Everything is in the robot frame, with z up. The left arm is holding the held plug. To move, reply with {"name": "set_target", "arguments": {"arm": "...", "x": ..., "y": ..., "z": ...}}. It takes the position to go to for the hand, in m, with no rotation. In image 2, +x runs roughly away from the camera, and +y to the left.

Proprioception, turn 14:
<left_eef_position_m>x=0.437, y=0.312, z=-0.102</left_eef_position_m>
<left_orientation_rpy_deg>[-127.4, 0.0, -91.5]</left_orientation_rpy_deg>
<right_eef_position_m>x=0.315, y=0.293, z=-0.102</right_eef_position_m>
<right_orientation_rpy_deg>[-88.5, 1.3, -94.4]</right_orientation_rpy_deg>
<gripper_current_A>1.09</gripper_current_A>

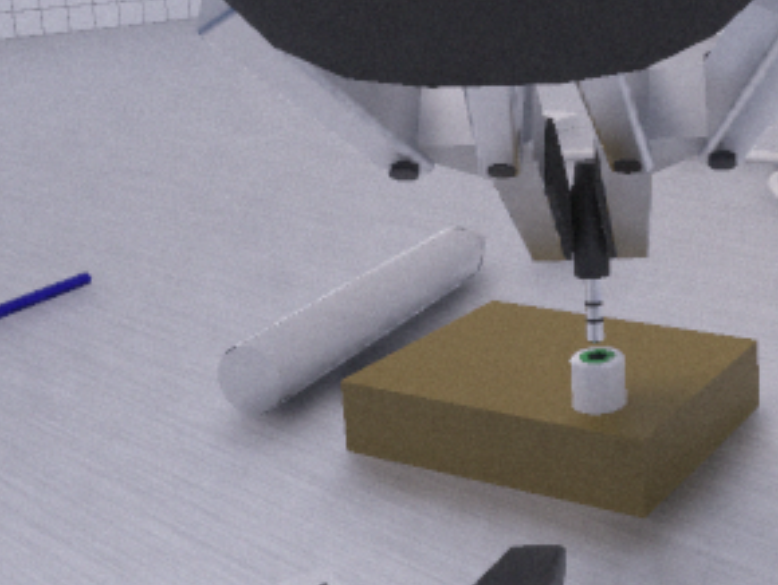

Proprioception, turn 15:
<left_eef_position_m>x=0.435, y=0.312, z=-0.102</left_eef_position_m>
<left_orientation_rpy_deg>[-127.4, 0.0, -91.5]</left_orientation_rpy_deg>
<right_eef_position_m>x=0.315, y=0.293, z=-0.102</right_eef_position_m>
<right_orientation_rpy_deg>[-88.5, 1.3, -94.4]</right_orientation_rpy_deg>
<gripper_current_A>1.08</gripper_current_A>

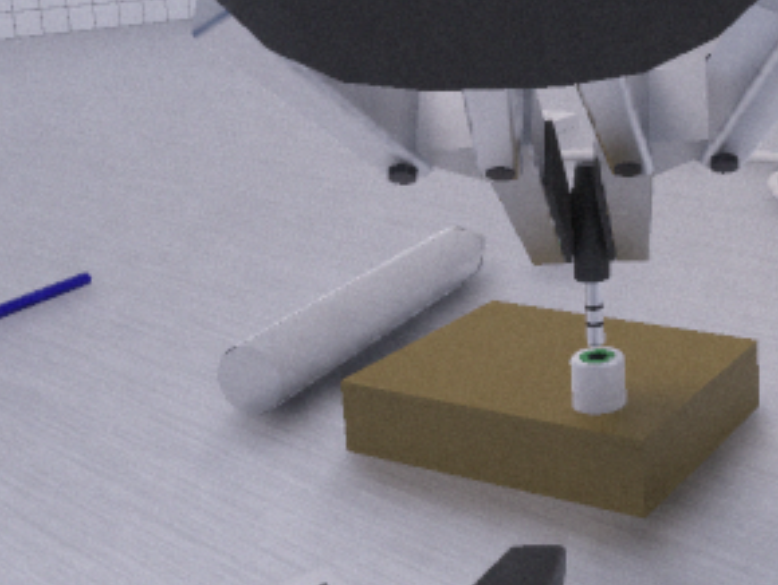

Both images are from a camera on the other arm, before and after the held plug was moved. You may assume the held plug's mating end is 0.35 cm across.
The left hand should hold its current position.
{"name": "set_target", "arguments": {"arm": "left", "x": 0.435, "y": 0.312, "z": -0.102}}

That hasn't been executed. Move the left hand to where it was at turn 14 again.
{"name": "set_target", "arguments": {"arm": "left", "x": 0.437, "y": 0.312, "z": -0.102}}
